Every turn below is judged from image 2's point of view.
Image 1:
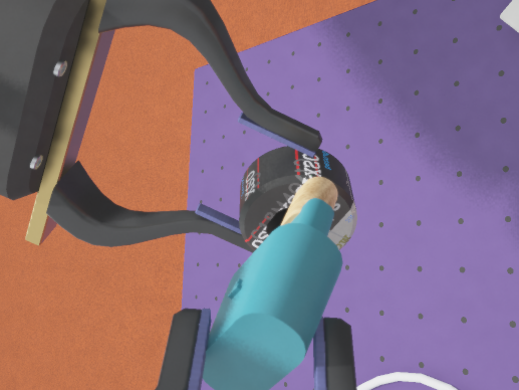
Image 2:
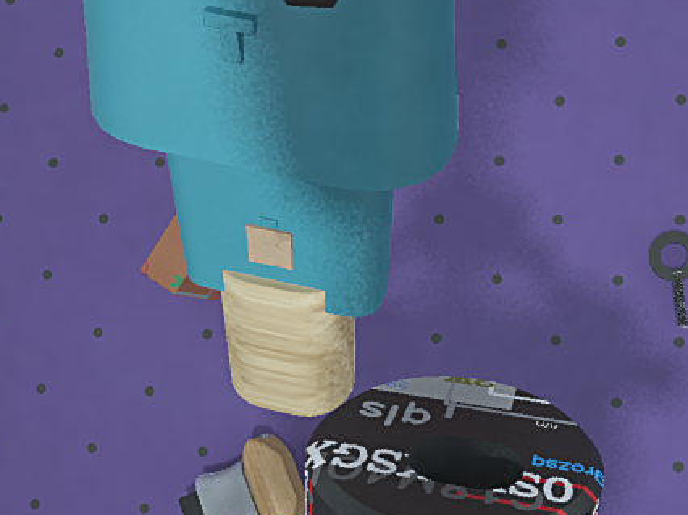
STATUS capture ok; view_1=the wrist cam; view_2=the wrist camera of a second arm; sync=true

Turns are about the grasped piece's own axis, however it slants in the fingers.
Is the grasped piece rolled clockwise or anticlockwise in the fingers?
Clockwise
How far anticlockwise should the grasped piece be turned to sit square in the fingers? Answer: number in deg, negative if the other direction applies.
30
